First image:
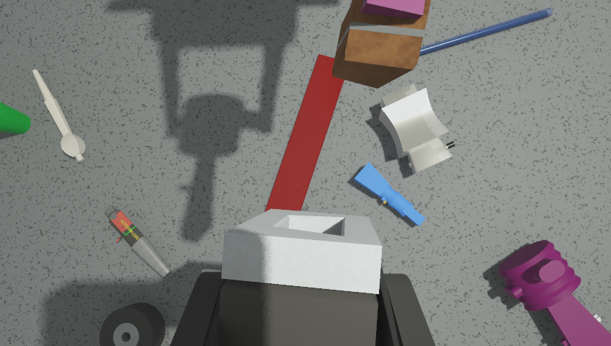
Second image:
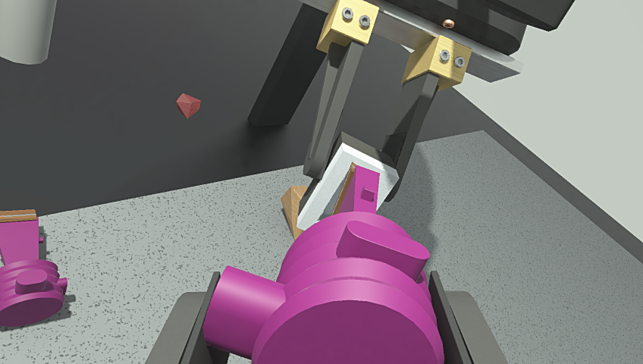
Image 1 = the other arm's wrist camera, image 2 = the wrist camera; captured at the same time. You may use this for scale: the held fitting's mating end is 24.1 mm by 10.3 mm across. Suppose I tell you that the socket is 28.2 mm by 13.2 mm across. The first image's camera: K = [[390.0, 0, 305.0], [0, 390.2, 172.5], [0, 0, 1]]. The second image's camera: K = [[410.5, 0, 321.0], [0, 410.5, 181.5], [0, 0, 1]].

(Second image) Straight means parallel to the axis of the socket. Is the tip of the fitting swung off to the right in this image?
Yes.
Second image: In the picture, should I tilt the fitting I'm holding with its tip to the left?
Yes
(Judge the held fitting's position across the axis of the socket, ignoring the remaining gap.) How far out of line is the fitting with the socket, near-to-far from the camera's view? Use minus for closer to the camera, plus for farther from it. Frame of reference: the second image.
-19.9 mm
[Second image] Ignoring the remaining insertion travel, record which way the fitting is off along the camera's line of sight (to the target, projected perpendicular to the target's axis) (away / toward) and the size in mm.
Toward, 19.9 mm
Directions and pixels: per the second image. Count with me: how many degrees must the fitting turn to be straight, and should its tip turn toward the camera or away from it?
7.1 degrees, toward the camera.
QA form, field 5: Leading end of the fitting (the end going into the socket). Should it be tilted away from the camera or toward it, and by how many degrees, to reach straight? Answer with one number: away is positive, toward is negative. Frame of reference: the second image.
-7.1°
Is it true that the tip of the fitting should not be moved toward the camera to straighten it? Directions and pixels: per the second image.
No
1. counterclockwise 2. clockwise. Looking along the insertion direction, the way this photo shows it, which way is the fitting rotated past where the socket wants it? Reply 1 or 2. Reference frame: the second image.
1
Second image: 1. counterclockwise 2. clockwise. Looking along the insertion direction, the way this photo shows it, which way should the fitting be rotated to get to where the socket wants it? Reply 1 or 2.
2
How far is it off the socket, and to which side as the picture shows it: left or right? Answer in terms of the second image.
3.2 mm to the right
